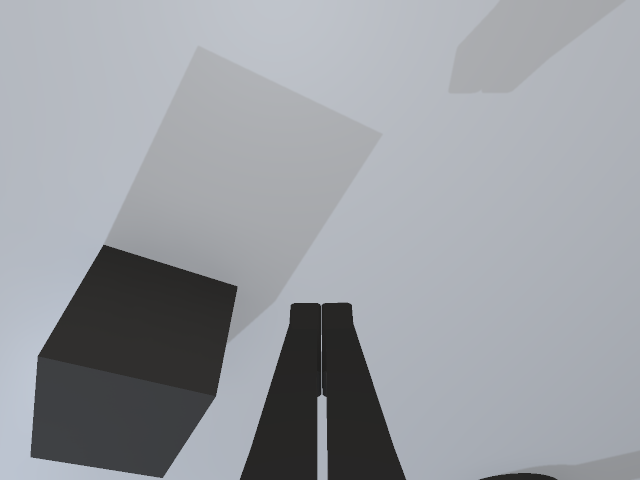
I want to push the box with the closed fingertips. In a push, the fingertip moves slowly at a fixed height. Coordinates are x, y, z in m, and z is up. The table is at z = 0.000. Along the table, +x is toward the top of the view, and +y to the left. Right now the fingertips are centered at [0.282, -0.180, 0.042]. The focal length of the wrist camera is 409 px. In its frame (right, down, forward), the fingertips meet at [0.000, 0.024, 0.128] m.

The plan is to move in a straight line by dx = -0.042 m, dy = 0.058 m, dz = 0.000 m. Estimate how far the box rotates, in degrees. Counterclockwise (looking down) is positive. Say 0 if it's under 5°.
0

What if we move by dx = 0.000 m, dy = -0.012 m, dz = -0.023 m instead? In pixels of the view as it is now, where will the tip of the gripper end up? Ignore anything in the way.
[355, 264]

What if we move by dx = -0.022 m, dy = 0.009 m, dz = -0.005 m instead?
[296, 342]

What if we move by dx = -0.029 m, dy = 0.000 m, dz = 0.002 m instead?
[321, 371]

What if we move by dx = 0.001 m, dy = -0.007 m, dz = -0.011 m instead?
[342, 286]
